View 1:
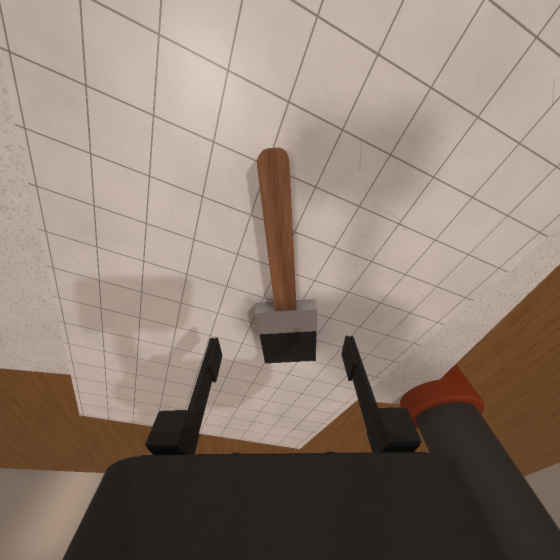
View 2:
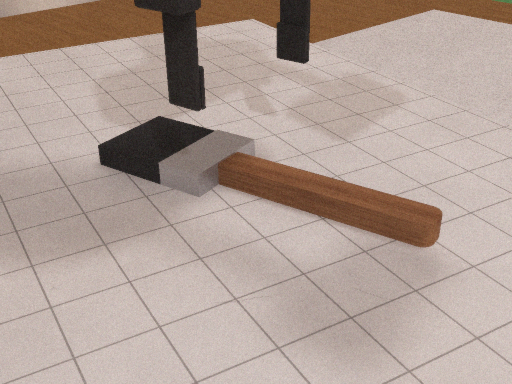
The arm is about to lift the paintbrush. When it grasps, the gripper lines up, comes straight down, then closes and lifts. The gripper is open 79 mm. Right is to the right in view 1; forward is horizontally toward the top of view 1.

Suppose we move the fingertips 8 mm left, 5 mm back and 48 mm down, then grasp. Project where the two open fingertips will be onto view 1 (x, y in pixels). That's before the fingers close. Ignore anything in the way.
(224, 303) and (319, 302)

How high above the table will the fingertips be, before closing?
7 mm

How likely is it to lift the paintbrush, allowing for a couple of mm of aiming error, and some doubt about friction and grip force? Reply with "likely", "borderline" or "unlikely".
likely

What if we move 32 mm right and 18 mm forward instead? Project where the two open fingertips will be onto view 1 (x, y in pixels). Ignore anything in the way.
(269, 326) and (401, 325)

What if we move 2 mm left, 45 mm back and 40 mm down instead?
(234, 343) and (322, 341)

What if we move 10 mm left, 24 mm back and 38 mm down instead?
(222, 328) and (316, 327)

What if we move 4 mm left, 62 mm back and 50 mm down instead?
(237, 345) and (317, 344)
